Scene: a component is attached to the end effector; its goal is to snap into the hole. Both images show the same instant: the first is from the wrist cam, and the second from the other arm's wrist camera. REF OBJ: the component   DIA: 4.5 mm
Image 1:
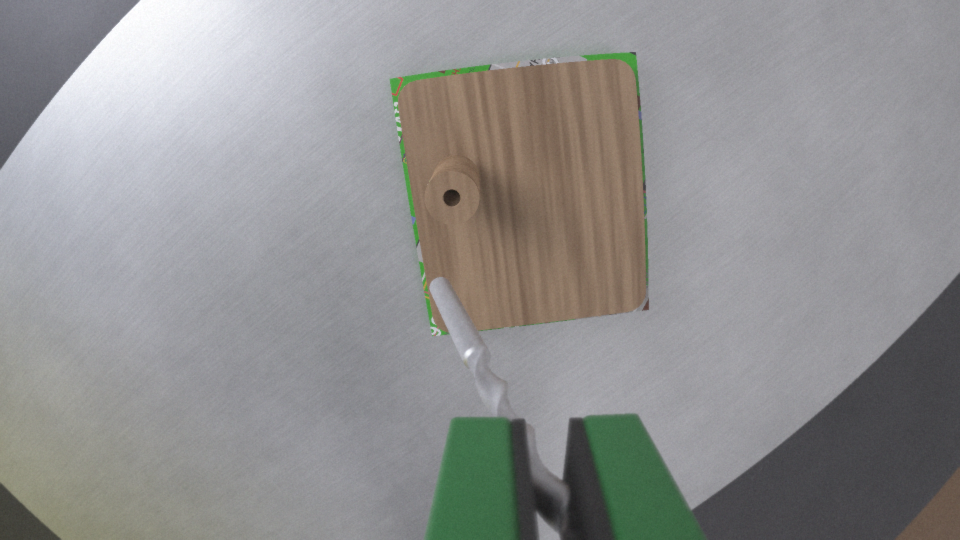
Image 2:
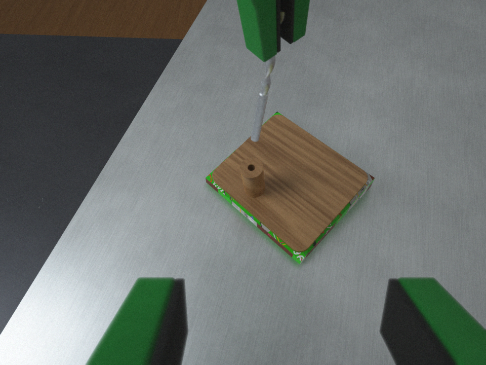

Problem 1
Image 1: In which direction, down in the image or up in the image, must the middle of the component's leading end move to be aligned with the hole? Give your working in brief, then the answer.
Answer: Leading end at [439, 286], hole at [451, 198]
Gap along the axis ≈ 43.5 mm
Pushed straight in, it lands at [450, 228]
Its miss has a component of 30.6 px down in the image
Scale that way ≈ 3.45 px/mm
Offset = 30.6 / 3.45 = 8.9 mm
Answer: Up

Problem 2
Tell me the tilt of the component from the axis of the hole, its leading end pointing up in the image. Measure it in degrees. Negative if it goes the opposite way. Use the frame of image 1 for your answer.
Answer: 0

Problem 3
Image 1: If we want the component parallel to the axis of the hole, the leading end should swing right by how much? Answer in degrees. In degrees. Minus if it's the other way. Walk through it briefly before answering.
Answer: Leading end at [439, 286]
50 mm back along its center line: [515, 430]
If it were straight, that would be at [413, 435]
The difference has a component of 101.8 px right
At about 7.93 px/mm, that's 101.8 / 7.93 = 12.8 mm
Its rear end leans asin(12.8 / 50) = 15° that way, so its leading end points left
Answer: 15
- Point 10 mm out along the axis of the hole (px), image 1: [449, 206]
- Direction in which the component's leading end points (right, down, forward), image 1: [-0.26, -0.34, 0.90]
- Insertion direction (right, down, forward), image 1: [0.00, -0.35, 0.94]
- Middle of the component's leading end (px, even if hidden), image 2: [254, 139]
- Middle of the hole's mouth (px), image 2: [251, 167]
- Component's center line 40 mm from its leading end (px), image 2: [267, 76]
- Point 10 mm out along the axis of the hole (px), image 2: [250, 159]
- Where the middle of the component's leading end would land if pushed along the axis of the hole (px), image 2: [259, 176]
